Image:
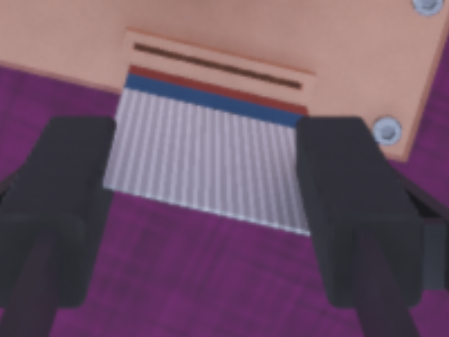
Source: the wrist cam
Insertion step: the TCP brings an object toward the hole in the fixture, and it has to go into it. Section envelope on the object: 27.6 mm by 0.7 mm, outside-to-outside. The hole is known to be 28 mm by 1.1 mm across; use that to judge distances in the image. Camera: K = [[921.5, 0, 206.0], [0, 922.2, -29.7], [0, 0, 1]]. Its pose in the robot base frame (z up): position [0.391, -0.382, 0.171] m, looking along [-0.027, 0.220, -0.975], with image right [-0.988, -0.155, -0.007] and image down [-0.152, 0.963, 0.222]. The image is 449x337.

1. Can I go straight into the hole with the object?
Yes. It's lined up and straight, so push it straight in.
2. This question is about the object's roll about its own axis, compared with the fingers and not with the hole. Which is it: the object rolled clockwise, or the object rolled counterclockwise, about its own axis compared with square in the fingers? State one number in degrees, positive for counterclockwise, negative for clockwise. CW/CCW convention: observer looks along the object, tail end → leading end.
-14
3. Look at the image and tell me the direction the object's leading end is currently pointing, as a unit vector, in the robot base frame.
[0.00, 0.00, -1.00]
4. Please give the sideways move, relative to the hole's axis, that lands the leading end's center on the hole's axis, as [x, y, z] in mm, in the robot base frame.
[0.0, 0.2, 0.0]
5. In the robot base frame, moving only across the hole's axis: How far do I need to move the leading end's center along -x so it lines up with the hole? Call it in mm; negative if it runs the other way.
0.0
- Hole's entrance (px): (217, 67)
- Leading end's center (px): (218, 87)
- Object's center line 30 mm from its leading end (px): (219, 174)
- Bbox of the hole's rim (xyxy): [133, 43, 302, 90]
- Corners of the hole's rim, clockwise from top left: (134, 43), (302, 84), (300, 90), (133, 50)
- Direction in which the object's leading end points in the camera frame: [0.01, -0.22, 0.98]
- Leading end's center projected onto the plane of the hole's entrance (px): (218, 66)
